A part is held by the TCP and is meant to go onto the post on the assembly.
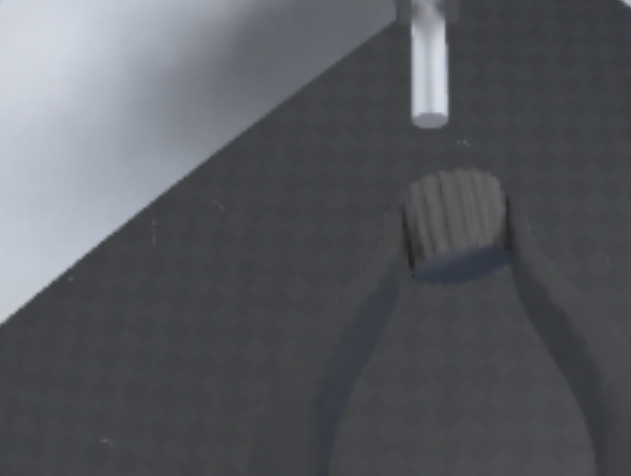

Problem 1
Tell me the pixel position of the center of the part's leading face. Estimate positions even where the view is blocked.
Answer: [449, 193]

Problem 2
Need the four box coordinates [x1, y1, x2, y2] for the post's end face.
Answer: [412, 112, 447, 128]

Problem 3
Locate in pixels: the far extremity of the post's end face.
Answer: [430, 128]

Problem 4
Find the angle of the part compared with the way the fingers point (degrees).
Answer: 38 degrees

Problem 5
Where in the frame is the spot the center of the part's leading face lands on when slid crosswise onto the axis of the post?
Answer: [431, 193]

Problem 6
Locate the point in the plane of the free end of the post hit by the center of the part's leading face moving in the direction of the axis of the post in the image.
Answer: [447, 120]

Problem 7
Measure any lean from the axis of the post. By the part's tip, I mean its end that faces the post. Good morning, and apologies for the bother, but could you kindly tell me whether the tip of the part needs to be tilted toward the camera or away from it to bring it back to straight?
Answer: Toward

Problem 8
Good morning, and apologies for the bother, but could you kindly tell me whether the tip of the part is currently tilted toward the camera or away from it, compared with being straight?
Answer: Away

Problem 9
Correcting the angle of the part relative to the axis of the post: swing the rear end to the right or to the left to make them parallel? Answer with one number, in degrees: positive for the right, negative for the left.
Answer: -8

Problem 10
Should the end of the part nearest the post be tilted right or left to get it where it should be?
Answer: right

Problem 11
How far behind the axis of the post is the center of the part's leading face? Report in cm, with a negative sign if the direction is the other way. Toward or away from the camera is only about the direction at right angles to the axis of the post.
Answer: +0.01

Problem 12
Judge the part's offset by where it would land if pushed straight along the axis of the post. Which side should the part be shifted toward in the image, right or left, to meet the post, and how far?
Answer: Left, 3.8 mm

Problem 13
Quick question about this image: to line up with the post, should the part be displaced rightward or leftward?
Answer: It should be displaced leftward.
